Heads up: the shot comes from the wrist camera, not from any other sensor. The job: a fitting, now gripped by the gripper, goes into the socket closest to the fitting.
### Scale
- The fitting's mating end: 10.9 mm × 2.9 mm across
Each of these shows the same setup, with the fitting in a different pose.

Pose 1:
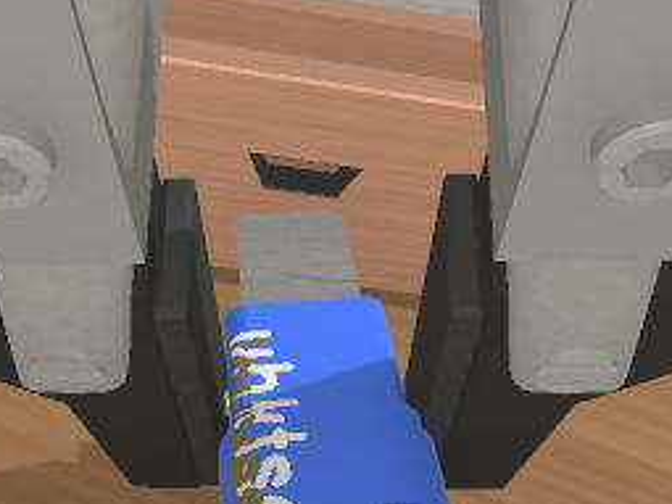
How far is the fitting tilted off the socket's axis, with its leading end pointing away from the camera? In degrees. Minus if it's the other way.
-1

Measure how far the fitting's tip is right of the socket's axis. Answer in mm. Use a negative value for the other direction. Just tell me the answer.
-1.4

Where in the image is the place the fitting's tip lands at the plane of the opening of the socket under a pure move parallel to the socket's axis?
x=290, y=168

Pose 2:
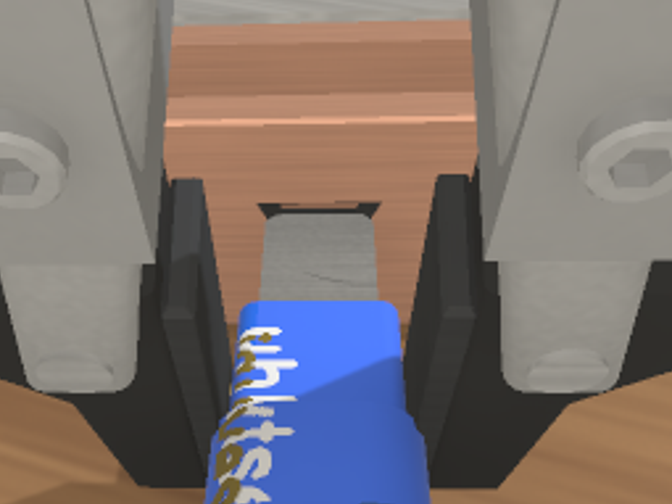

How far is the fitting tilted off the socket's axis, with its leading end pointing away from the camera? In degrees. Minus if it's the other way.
0

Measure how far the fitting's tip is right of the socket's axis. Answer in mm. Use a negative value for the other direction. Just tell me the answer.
0.0

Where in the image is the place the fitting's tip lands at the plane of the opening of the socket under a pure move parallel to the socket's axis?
x=319, y=220

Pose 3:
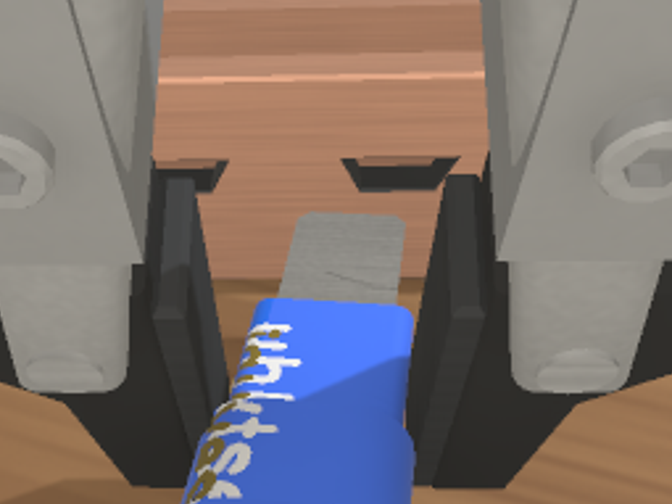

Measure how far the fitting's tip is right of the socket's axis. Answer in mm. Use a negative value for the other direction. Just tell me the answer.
-5.2

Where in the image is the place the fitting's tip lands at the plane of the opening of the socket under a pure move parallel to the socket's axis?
x=351, y=178

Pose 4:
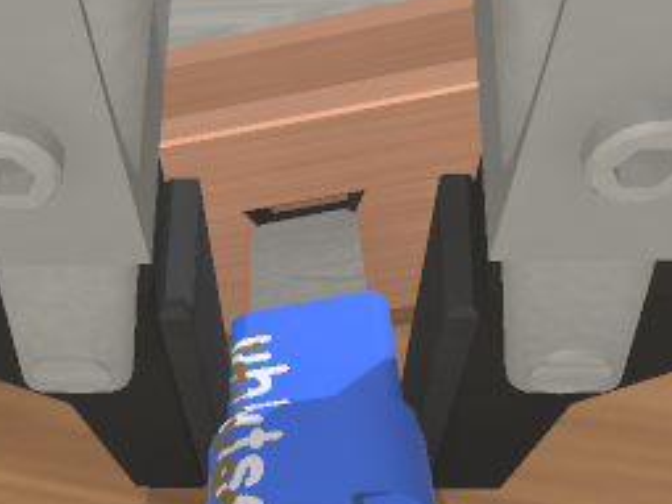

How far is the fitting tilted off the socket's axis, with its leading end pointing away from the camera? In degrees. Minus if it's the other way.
1

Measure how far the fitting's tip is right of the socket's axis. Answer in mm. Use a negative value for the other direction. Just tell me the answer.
-0.1

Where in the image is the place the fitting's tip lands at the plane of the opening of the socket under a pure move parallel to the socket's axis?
x=305, y=220

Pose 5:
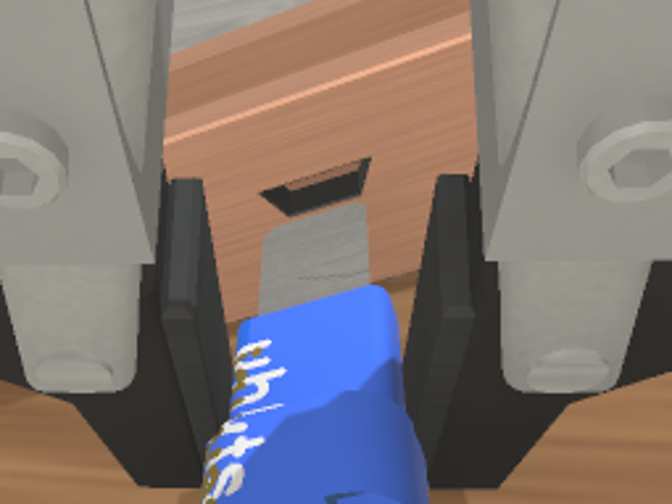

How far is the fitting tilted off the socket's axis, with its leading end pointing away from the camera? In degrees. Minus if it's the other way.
0

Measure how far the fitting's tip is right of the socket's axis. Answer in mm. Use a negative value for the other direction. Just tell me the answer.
-0.1

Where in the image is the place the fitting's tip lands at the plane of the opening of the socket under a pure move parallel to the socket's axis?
x=318, y=189

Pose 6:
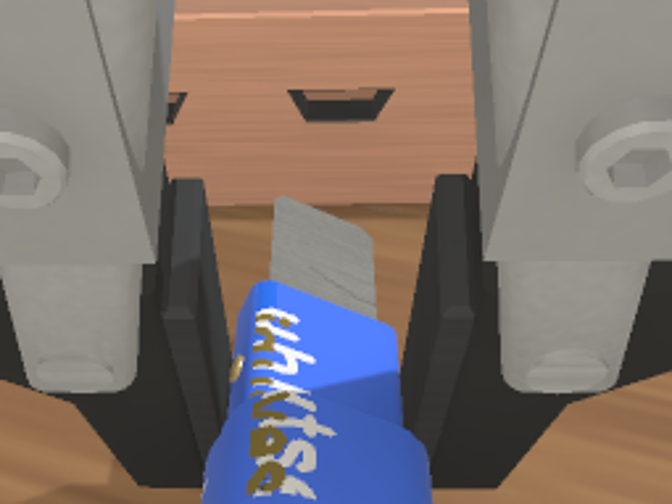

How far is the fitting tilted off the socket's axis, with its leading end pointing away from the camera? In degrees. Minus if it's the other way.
0

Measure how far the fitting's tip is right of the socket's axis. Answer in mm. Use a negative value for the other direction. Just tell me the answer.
-2.6

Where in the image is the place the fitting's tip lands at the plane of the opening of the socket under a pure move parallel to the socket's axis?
x=319, y=106

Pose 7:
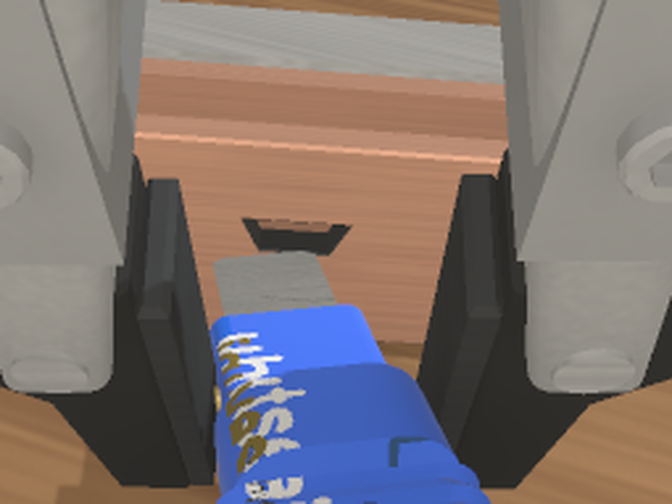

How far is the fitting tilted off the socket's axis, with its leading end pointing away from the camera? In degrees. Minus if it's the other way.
6

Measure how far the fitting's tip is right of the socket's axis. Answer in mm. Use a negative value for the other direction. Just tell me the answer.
-3.6

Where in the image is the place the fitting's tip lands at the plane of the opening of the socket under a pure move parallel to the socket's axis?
x=264, y=226

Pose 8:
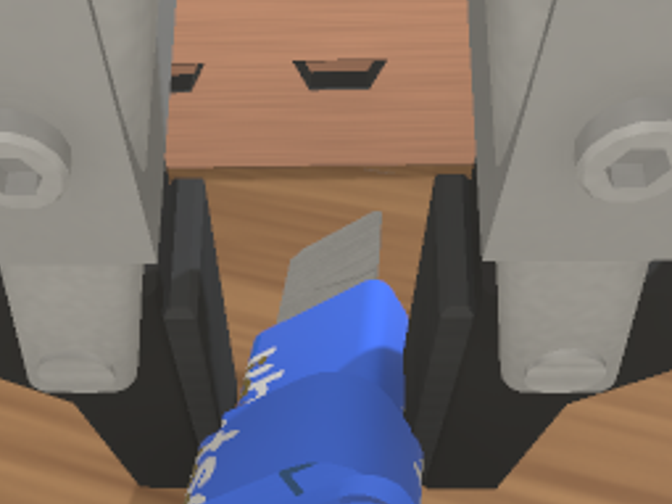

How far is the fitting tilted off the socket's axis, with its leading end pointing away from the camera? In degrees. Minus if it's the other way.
4

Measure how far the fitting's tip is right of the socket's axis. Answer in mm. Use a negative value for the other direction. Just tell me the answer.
0.0

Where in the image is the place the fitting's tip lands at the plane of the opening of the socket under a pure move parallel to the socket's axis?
x=339, y=63
